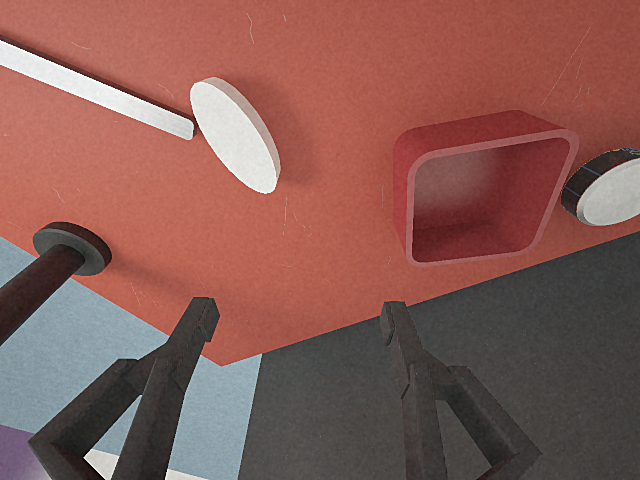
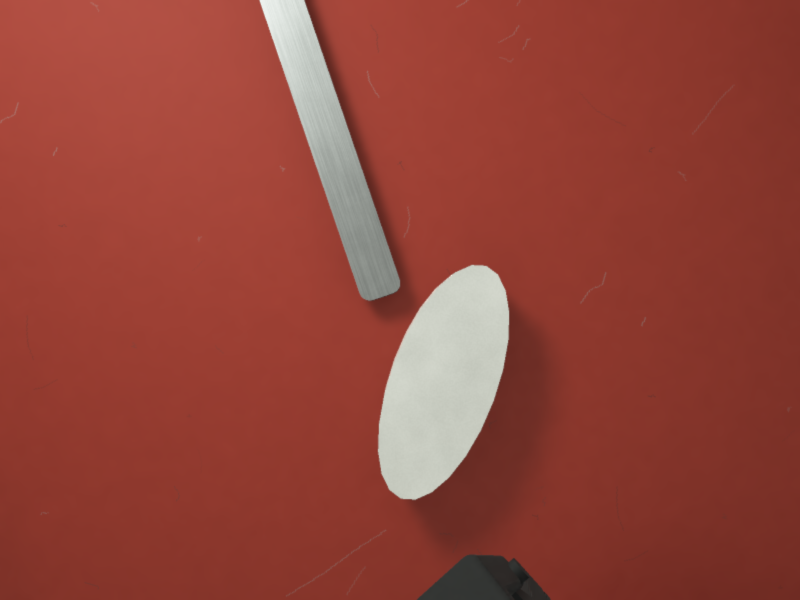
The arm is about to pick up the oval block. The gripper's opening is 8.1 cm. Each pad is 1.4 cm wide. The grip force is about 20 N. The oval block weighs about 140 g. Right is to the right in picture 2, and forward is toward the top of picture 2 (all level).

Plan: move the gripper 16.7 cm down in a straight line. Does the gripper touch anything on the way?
No
